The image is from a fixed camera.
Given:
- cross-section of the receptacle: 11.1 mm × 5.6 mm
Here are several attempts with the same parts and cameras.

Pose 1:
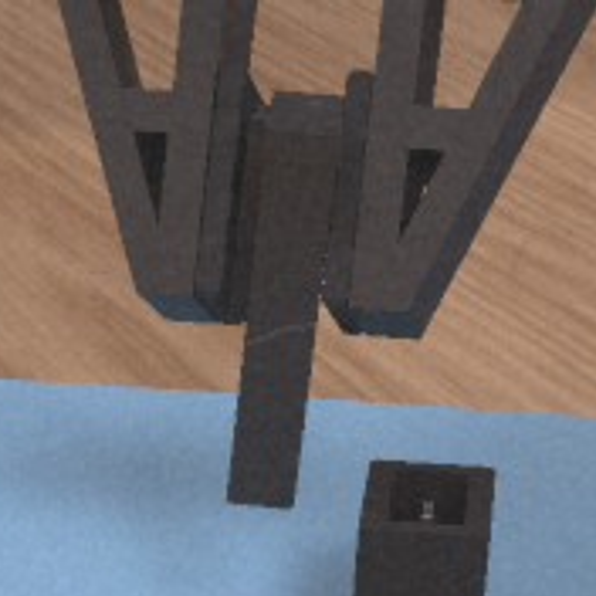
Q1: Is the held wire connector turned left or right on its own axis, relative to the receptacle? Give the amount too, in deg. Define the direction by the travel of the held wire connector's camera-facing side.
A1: right, 2 degrees

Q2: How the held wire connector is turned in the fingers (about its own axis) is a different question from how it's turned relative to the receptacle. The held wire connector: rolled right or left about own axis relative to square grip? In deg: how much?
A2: right, 5 degrees
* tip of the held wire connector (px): (263, 483)
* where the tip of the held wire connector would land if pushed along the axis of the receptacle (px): (263, 487)
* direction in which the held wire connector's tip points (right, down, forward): [-0.05, 0.87, 0.49]

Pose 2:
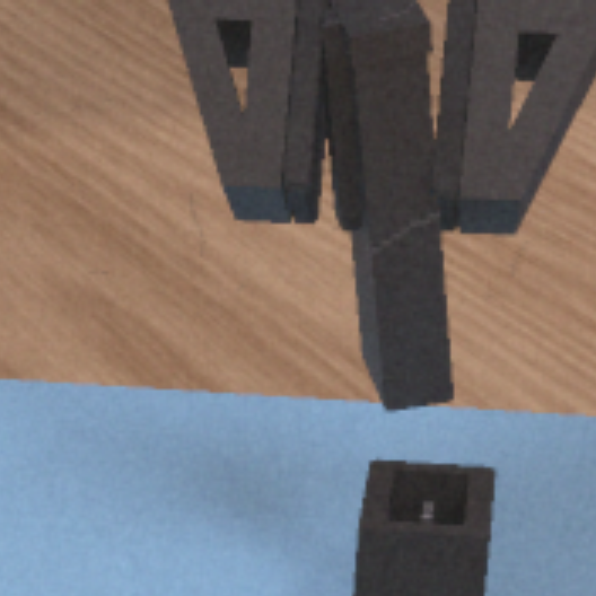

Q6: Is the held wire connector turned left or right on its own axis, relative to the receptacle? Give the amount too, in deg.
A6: right, 13 degrees

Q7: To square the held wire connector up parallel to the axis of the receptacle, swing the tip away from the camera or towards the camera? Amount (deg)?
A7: towards, 5 degrees

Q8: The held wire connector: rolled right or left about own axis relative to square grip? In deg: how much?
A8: right, 13 degrees
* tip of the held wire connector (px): (407, 381)
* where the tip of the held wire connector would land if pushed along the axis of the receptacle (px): (397, 494)
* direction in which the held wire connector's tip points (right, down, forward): [0.17, 0.83, 0.53]

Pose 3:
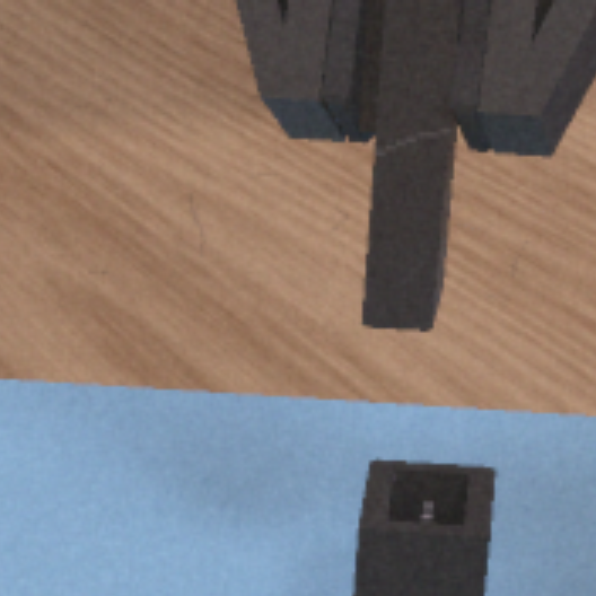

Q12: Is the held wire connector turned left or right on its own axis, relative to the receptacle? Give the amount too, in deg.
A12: left, 2 degrees

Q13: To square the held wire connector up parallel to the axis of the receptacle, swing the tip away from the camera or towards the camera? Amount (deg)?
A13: 0 degrees

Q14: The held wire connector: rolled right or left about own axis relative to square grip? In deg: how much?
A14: right, 3 degrees
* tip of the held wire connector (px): (402, 309)
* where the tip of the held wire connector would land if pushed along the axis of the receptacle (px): (386, 504)
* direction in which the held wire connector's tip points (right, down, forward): [0.00, 0.88, 0.48]

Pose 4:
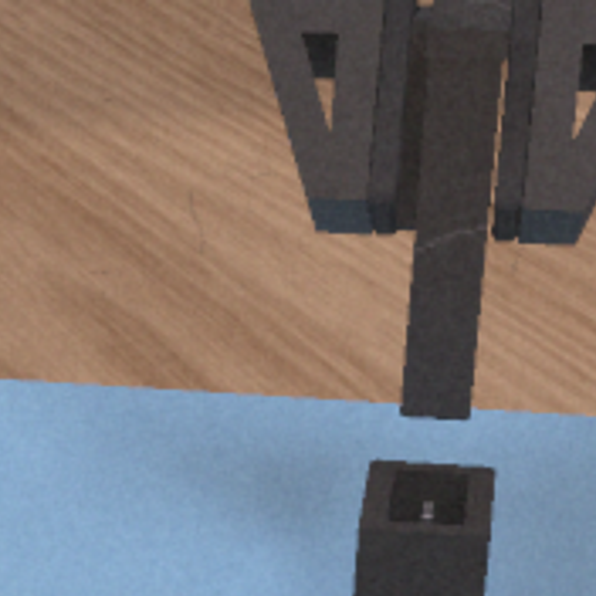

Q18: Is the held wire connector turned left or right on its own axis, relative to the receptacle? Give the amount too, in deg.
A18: 0 degrees

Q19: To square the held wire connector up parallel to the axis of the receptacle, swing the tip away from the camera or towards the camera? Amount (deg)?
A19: 0 degrees

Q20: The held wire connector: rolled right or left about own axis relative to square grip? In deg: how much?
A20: 0 degrees
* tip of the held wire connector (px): (437, 397)
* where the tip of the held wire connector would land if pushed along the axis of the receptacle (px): (428, 496)
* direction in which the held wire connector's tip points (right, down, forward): [0.00, 0.88, 0.48]

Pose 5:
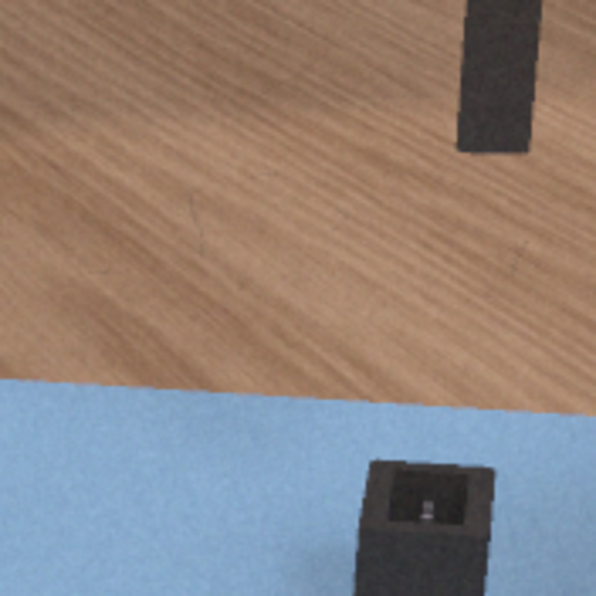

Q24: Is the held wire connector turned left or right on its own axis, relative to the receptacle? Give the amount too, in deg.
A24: right, 1 degree

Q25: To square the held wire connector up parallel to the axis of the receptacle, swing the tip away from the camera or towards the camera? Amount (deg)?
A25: towards, 4 degrees
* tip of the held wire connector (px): (493, 130)
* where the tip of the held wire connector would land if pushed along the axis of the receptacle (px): (458, 505)
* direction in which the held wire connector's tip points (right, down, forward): [0.03, 0.84, 0.54]

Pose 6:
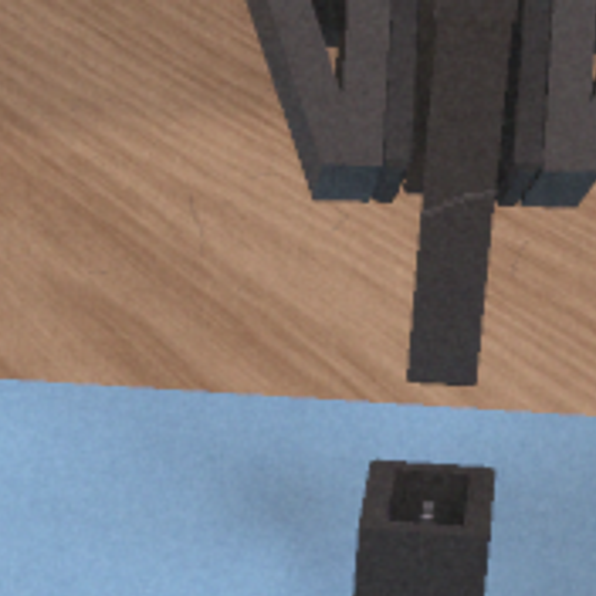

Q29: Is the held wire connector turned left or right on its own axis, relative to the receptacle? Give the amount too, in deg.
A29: 0 degrees

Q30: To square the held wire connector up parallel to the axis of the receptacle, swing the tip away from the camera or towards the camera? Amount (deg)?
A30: 0 degrees

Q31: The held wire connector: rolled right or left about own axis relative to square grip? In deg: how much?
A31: left, 5 degrees
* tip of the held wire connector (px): (444, 363)
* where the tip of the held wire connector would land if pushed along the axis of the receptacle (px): (432, 498)
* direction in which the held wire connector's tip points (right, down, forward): [0.00, 0.87, 0.49]

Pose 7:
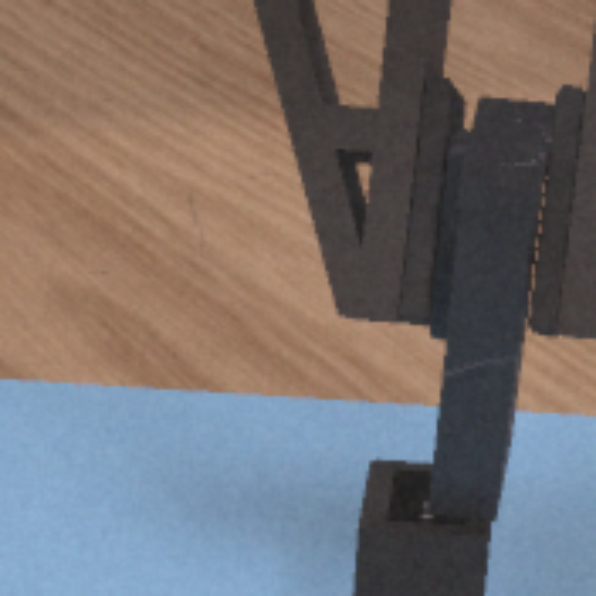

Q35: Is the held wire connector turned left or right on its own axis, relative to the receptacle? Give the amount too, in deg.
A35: left, 3 degrees

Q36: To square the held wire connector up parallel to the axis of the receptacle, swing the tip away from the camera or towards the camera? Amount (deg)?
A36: towards, 15 degrees

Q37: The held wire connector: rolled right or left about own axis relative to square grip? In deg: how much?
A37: 0 degrees
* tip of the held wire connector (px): (469, 480)
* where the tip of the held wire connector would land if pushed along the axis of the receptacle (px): (467, 499)
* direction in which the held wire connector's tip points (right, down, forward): [0.03, 0.72, 0.69]

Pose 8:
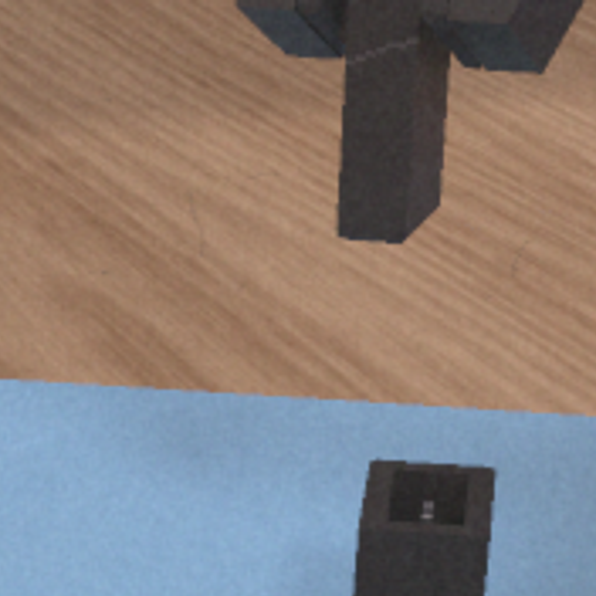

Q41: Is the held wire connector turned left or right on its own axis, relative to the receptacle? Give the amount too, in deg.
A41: left, 11 degrees

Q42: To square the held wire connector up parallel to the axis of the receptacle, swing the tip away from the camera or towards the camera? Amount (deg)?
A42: 0 degrees
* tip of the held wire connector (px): (388, 224)
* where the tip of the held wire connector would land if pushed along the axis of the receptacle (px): (368, 486)
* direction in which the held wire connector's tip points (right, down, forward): [0.02, 0.88, 0.48]
